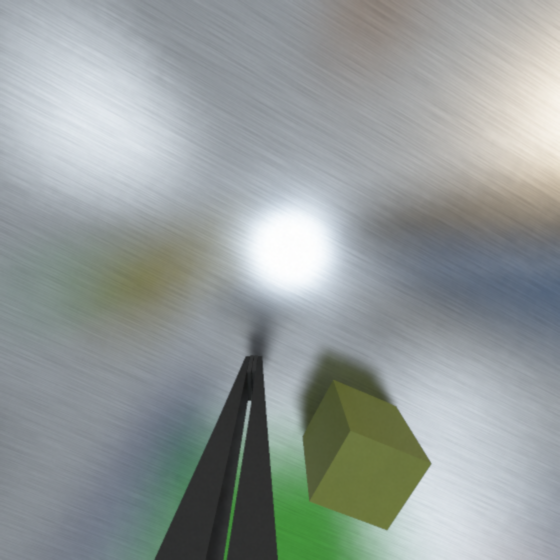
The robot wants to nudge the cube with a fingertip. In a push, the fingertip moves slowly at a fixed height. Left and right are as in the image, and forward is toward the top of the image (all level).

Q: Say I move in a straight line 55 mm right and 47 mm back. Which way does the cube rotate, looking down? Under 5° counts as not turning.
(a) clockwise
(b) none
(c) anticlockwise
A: c

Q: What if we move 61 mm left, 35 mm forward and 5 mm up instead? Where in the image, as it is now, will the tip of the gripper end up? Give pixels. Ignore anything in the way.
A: (132, 310)
